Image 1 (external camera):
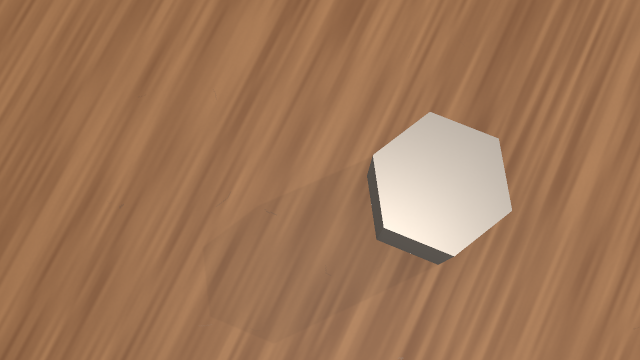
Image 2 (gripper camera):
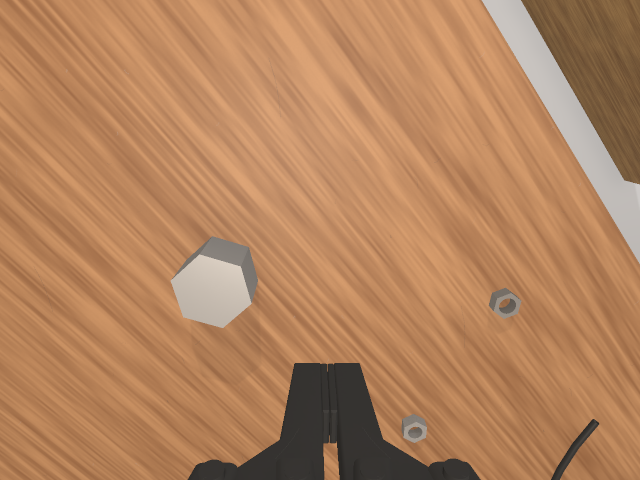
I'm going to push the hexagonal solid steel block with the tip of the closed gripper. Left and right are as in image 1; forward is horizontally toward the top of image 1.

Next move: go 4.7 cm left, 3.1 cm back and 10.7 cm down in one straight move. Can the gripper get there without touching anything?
Yes.
